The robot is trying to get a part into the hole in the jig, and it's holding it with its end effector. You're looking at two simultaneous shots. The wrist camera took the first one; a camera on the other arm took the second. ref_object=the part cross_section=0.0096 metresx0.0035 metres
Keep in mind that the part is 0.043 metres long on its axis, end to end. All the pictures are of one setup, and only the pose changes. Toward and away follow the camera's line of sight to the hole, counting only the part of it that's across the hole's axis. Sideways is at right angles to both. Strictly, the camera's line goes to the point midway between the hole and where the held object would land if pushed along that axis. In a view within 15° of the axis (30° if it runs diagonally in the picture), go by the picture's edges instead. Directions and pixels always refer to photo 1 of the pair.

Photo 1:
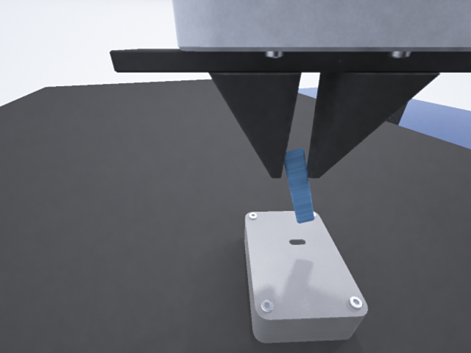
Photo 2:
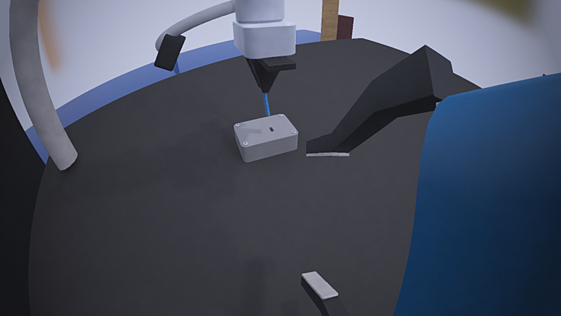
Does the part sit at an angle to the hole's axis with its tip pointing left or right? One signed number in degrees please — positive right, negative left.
16
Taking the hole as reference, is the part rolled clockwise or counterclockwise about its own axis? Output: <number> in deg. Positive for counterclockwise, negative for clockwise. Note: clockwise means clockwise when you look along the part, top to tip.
-2
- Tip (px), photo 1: (305, 219)
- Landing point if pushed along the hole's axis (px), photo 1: (299, 246)
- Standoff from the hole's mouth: 22 mm

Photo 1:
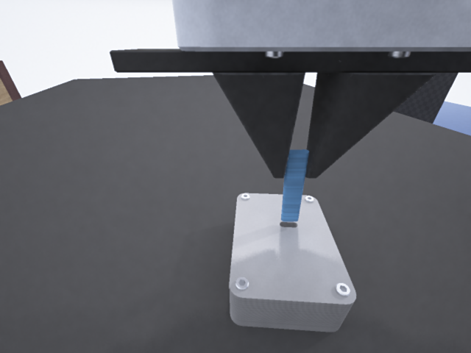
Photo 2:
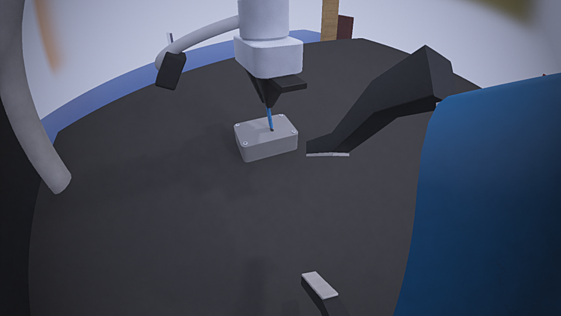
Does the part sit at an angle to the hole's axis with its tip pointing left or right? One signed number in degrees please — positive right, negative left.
2
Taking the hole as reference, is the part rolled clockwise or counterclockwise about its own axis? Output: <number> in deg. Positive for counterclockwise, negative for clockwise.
-2
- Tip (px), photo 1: (289, 219)
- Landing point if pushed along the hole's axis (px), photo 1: (288, 224)
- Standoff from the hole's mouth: 4 mm

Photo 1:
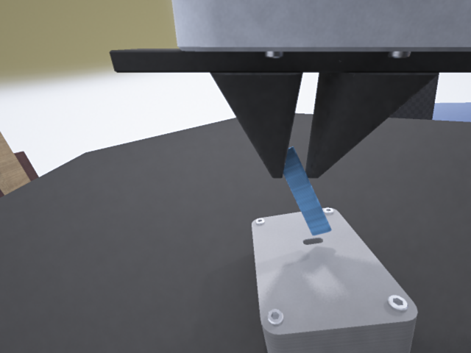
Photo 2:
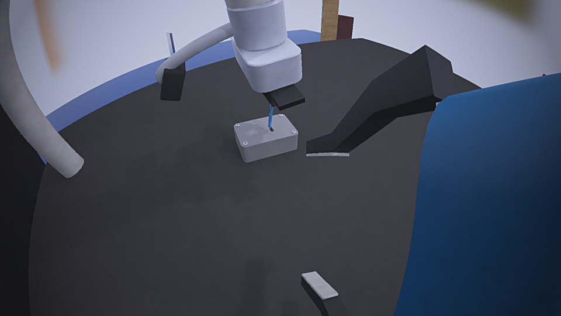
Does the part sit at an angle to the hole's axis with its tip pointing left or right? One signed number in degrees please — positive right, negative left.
20
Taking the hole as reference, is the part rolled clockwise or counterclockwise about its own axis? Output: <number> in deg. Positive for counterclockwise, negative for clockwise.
-17
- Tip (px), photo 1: (321, 232)
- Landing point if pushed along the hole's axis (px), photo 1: (322, 244)
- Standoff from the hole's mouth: 8 mm

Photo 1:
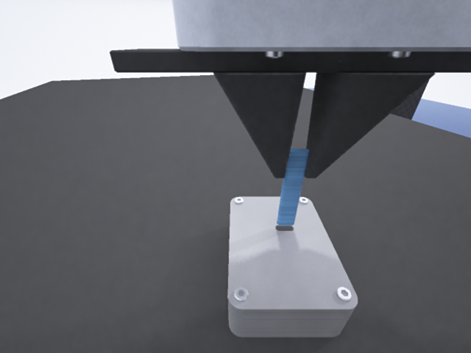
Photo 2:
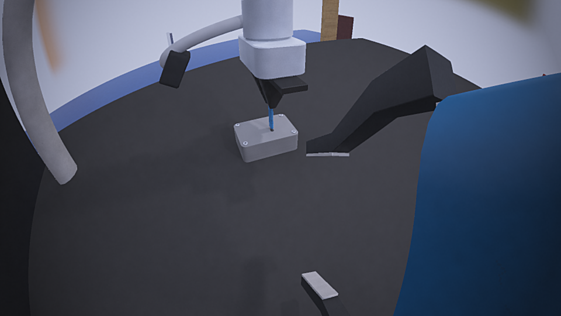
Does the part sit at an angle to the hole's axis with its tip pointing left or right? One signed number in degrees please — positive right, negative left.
0
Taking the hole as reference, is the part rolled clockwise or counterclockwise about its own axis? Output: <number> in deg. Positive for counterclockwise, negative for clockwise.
0
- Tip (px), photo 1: (285, 223)
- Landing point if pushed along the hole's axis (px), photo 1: (284, 227)
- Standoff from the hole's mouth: 4 mm

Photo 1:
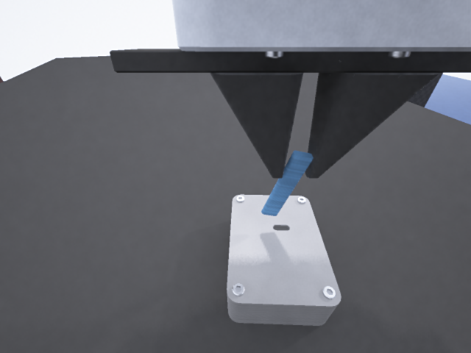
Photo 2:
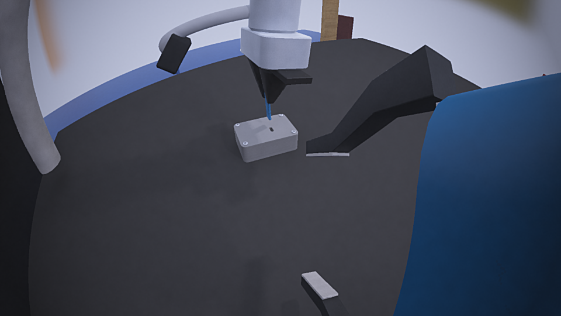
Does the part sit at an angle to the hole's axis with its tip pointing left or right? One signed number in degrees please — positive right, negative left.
-15
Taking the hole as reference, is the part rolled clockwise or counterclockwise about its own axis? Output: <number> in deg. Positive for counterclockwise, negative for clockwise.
2
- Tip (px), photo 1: (269, 212)
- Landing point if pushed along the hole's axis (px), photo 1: (267, 226)
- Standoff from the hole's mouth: 12 mm
